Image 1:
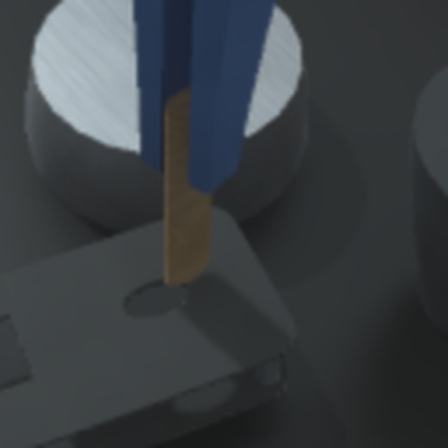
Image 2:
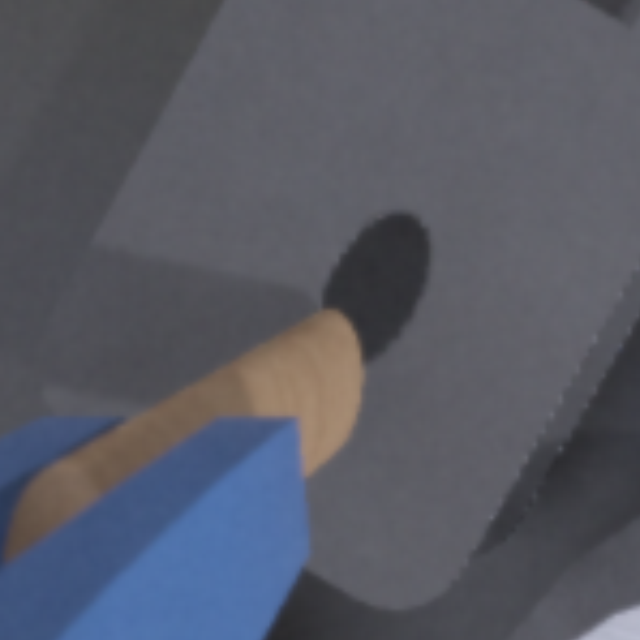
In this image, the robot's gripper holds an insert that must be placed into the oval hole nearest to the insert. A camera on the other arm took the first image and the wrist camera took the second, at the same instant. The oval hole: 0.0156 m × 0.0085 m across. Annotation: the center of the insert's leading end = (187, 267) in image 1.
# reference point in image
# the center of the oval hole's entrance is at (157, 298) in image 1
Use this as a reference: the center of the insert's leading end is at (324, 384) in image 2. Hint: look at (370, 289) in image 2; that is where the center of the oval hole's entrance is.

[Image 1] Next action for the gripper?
Tilt the insert's rear end 7° nearer to the camera, pivoting on its tip. Twist it 23° clockwise, as seen from its rear end. Move the insert 6.7 mm to the left and 5.2 mm nearer to the camera. Then push it straight in.
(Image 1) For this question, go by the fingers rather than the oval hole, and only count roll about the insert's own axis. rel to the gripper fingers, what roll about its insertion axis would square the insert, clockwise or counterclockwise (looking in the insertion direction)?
counterclockwise
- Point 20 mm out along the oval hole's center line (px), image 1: (156, 246)
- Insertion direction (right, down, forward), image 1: [0.02, 0.64, 0.77]
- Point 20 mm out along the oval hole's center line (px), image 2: (281, 309)
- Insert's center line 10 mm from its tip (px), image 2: (287, 411)
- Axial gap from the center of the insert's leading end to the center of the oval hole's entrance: 5.0 mm
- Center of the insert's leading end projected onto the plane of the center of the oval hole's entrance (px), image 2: (345, 376)
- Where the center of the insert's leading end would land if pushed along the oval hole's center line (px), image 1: (186, 279)
